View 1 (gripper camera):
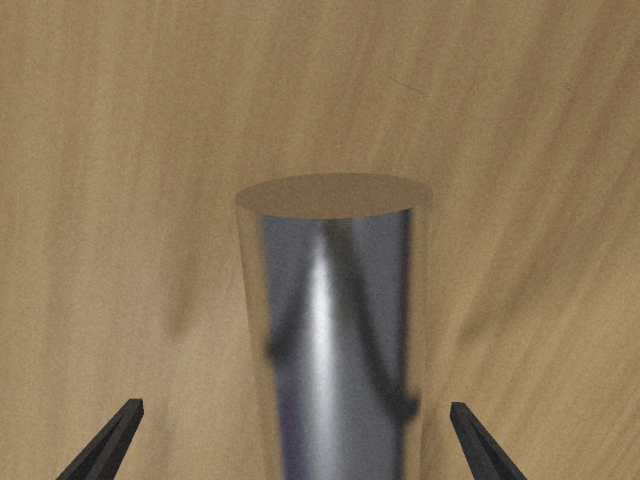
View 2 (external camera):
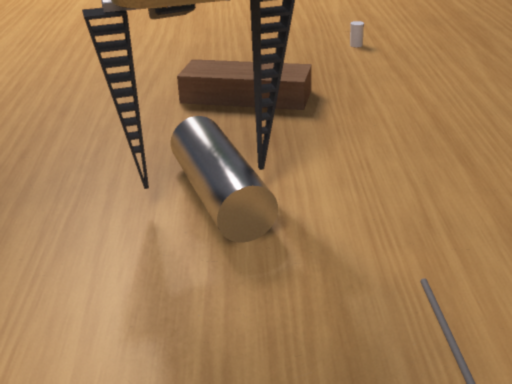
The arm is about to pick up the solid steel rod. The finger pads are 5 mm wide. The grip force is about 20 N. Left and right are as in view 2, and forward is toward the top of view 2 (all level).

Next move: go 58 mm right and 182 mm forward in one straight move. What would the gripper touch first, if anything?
The solid steel rod
